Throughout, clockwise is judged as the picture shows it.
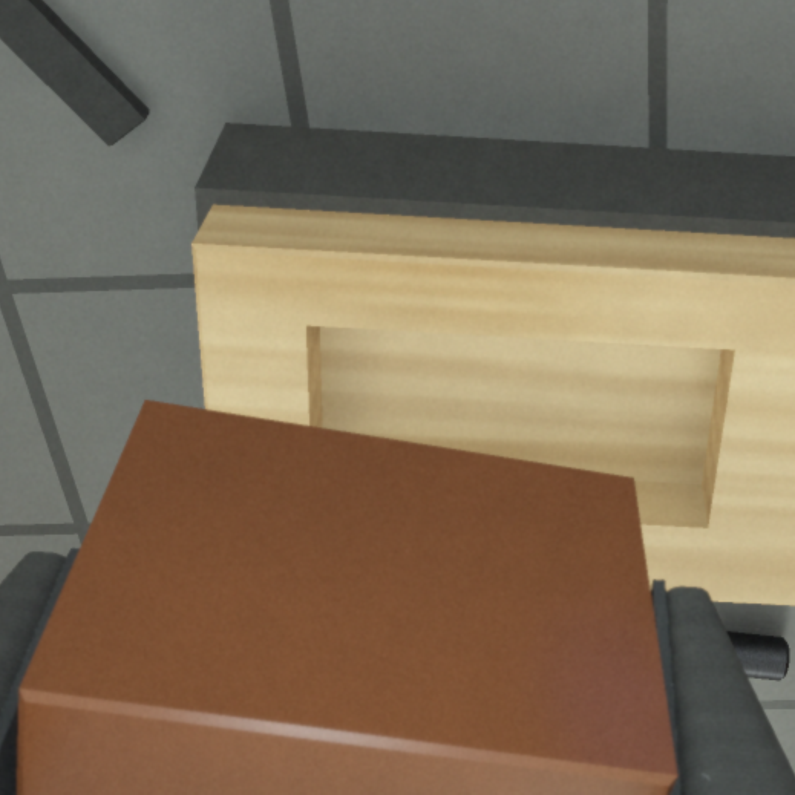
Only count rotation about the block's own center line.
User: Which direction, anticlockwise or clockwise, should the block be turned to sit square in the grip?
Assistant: Anticlockwise
